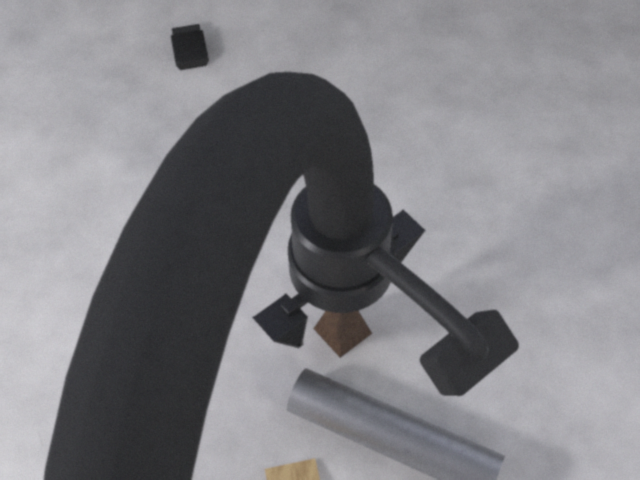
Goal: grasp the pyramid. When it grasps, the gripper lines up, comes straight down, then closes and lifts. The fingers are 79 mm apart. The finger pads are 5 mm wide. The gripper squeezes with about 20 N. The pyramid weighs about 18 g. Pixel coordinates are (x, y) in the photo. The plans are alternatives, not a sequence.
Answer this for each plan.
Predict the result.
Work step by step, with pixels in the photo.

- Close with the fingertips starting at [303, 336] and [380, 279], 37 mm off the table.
Way in: clear.
The fingers overlap it by 25 mm from their tips.
Width at the pads: 17 mm
Once gripped, the pads press on it about 15° from head-on.
Weight: about 18 g
Center of mass: [342, 320], 2 mm horizontally from the middle of where it's gripped
The pads can hold that.
Answer: It's held firmly, and lifts cleanly.

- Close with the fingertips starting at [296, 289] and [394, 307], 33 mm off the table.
Way in: clear.
The fingers overlap it by 12 mm from their tips.
They meet a corner or a slope.
That's too steep for friction to hold.
Answer: It slips out as the fingers close.

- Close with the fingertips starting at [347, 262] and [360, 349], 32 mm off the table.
Way in: clear.
The fingers overlap it by 21 mm from their tips.
They meet a corner or a slope.
That's too steep for friction to hold.
Answer: It slips out as the fingers close.
